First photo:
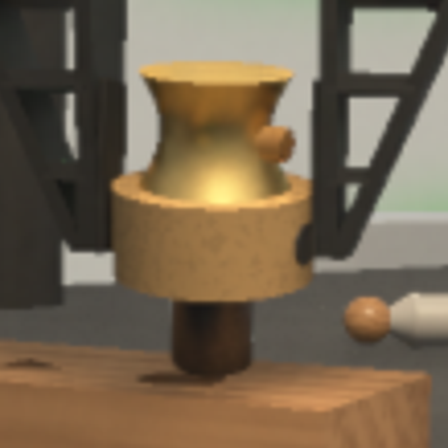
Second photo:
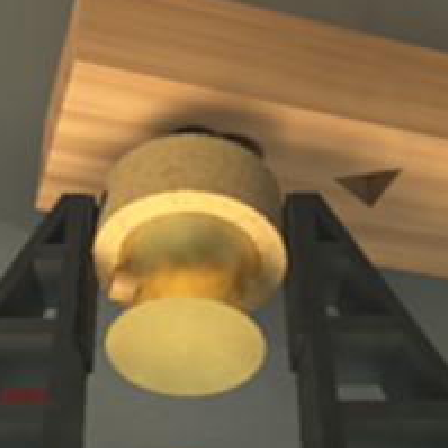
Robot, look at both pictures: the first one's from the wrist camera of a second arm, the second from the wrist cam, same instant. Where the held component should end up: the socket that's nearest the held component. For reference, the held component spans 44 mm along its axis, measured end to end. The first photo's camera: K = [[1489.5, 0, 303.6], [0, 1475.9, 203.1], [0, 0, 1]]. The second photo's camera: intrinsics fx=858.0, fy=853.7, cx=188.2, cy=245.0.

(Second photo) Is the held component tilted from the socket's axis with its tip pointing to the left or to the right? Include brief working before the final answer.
Tip at (194, 151)
30 mm back along its center line: (188, 275)
If it were straight, that would be at (196, 299)
The difference has a component of 6.0 px to the left
At about 6.48 px/mm, that's 6.0 / 6.48 = 0.9 mm
Its rear end leans asin(0.9 / 30) = 2° that way, so its tip points to the right
Final answer: Right
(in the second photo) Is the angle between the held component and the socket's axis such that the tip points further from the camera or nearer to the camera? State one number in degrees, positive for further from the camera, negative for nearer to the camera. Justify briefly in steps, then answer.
Tip at (194, 151)
30 mm back along its center line: (188, 275)
If it were straight, that would be at (196, 299)
The difference has a component of 20.1 px nearer to the camera
At about 3.3 px/mm, that's 20.1 / 3.3 = 6.1 mm
Its rear end leans asin(6.1 / 30) = 12° that way, so its tip points further from the camera
Final answer: 12
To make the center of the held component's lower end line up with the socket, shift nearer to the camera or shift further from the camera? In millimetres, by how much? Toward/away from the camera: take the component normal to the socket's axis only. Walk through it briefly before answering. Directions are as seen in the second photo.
The second photo: tip at (194, 151), socket at (226, 158)
The first photo: tip at (212, 363), socket at (181, 378)
Let g be the gap along the axis, d the offset away from the second photo's camera, and s the offset to the right in the second photo
s ≈ -5.8 mm
In the second photo it looks -1.3 mm out along the axis: 0.77 g + 0.63 d + 0.01 s = -1.3
In the first photo it looks 2.4 mm out along the axis: 0.99 g + 0.14 d + 0.03 s = 2.4
Solving: g = 3.5 mm, d = -6.2 mm
Final answer: Further, 6.2 mm
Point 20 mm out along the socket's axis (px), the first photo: (183, 250)
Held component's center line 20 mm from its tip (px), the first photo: (214, 234)
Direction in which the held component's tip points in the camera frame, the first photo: [-0.03, 0.97, 0.23]
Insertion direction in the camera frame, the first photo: [-0.02, 1.00, 0.03]
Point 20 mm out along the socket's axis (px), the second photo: (230, 248)
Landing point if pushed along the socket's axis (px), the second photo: (194, 137)
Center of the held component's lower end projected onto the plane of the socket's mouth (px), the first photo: (211, 385)
